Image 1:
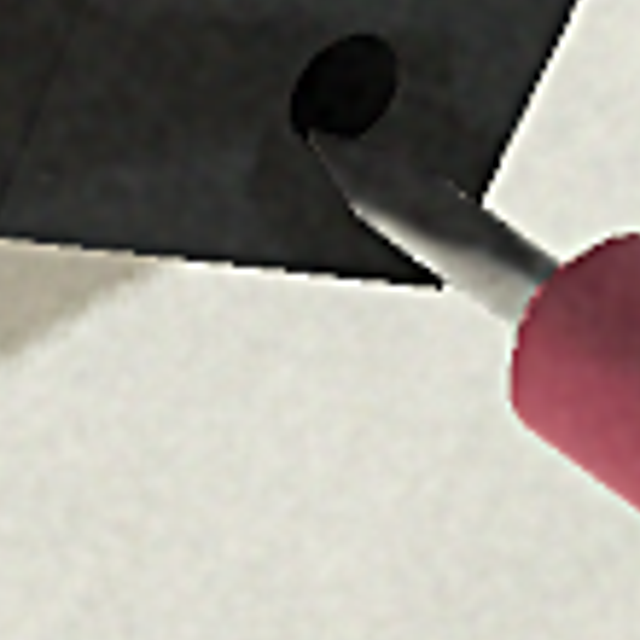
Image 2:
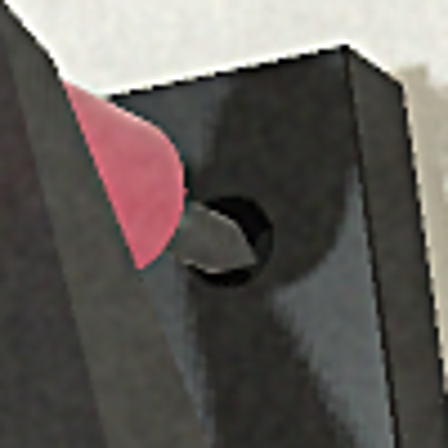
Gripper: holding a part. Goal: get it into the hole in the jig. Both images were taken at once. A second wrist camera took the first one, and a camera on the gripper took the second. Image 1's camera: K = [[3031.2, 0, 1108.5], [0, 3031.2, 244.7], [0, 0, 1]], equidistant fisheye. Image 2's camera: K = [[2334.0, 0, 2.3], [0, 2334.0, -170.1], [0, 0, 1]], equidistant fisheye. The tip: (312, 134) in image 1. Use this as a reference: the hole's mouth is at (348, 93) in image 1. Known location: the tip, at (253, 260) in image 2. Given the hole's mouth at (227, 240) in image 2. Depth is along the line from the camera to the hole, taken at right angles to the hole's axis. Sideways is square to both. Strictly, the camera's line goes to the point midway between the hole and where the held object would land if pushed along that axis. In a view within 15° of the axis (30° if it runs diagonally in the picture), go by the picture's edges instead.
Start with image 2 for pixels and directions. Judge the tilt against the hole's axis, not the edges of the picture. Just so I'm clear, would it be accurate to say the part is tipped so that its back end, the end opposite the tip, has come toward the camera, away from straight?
No
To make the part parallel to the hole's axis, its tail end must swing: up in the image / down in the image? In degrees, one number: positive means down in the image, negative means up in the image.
+1.4
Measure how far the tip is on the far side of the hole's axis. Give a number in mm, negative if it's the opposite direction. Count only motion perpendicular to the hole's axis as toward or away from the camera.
-3.3
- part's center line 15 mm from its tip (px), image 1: (470, 247)
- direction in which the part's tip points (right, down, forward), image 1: [-0.75, -0.44, 0.49]
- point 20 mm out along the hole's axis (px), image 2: (139, 206)
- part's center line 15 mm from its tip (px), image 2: (173, 225)
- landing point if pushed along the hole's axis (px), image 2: (257, 262)
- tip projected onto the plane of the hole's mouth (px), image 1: (302, 125)
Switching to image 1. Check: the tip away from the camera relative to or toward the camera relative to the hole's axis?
toward
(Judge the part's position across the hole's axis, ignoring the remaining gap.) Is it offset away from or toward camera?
Toward
